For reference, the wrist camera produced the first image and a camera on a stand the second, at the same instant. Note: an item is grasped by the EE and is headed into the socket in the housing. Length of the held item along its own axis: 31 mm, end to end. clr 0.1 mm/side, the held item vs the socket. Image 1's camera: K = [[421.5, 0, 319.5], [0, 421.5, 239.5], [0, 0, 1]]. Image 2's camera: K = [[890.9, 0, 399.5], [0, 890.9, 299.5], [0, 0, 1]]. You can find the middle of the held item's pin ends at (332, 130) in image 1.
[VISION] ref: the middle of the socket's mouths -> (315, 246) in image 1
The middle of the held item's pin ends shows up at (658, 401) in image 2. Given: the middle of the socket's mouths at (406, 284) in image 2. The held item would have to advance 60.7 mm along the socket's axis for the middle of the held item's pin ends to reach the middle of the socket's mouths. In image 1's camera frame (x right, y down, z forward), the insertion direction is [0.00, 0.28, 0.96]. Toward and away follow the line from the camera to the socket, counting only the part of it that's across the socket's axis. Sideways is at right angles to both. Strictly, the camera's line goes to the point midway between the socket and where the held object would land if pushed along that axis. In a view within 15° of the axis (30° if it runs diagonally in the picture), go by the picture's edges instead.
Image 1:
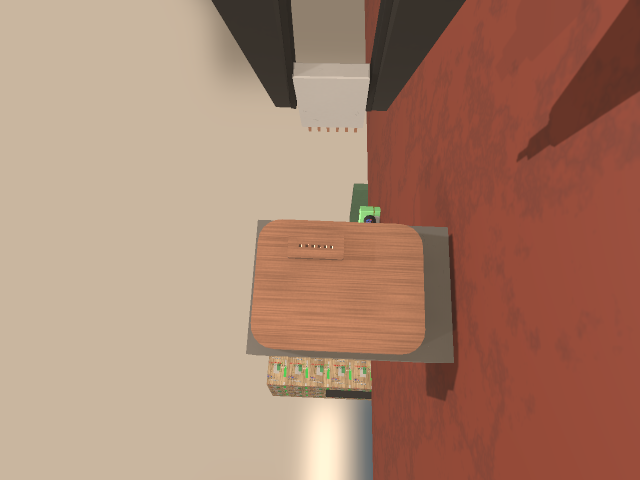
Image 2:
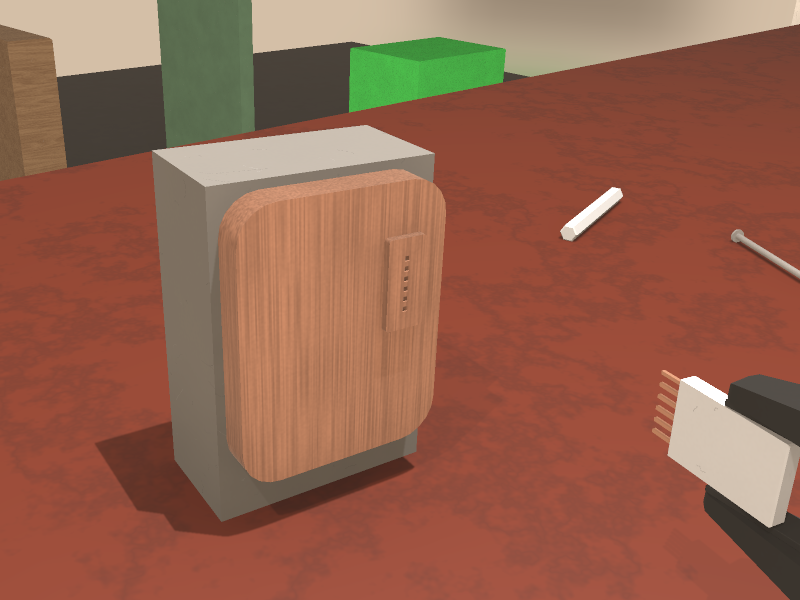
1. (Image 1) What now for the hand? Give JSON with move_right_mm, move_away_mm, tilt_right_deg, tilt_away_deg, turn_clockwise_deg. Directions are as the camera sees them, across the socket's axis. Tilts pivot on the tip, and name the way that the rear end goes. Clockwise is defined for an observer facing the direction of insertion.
{"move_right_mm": -5.2, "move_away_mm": -17.0, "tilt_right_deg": 2, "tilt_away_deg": 7, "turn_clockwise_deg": 0}
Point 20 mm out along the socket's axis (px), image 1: (315, 231)
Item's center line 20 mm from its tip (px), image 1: (331, 95)
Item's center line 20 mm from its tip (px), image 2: (738, 453)
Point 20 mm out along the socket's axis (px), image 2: (459, 317)
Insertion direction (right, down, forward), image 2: [-0.56, -0.37, 0.74]
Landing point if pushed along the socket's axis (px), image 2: (463, 287)
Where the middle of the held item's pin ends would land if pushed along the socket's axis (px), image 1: (328, 207)
